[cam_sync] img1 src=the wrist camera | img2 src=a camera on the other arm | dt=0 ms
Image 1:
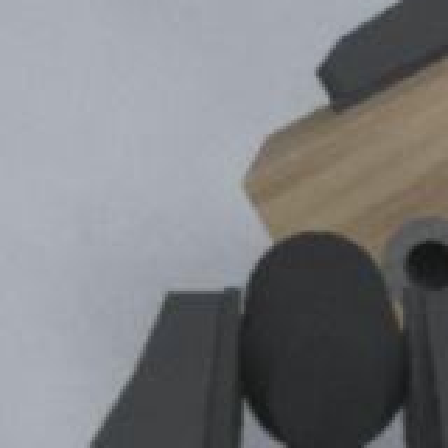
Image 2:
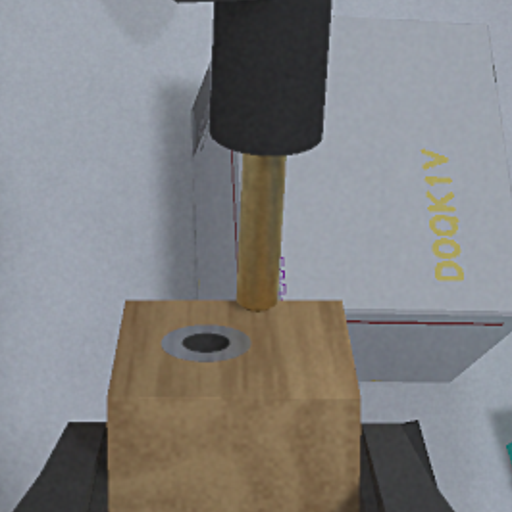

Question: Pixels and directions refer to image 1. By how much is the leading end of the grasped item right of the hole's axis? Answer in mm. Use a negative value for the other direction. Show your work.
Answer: Tip at (311, 264), hole at (431, 266)
Gap along the axis ≈ 0.3 mm
Pushed straight in, it lands at (311, 263)
Its miss has a component of 117.6 px left
Scale that way ≈ 12.62 px/mm
Offset = 117.6 / 12.62 = 9.3 mm
Answer: -9.3
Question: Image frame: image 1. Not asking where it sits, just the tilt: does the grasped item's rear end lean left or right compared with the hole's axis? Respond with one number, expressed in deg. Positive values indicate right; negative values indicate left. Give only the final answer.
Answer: 5
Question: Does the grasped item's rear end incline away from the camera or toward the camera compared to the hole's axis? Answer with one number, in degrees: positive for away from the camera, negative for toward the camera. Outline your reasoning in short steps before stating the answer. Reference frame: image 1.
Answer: If it were straight, the grasped item would be seen about 16° from end-on
It's seen about 9° from end-on
Its rear end leans 16 - 9 = 7° toward the camera, so its tip points away from the camera
Answer: -7
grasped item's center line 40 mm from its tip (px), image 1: (324, 366)
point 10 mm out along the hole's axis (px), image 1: (427, 301)
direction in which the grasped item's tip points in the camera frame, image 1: [-0.02, 0.07, 1.00]
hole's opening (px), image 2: (206, 343)
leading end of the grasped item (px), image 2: (256, 304)
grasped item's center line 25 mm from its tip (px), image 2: (269, 60)
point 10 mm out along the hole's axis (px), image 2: (205, 238)
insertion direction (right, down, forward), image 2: [0.00, 0.97, 0.24]
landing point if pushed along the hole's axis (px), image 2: (256, 307)
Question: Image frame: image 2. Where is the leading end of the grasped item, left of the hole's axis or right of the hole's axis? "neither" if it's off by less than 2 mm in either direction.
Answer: right
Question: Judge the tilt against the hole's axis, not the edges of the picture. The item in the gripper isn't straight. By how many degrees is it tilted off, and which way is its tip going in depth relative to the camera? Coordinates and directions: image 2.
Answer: 8°, tip away from the camera
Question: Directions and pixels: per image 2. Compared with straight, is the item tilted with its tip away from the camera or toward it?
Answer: It's tilted with its tip away from the camera.
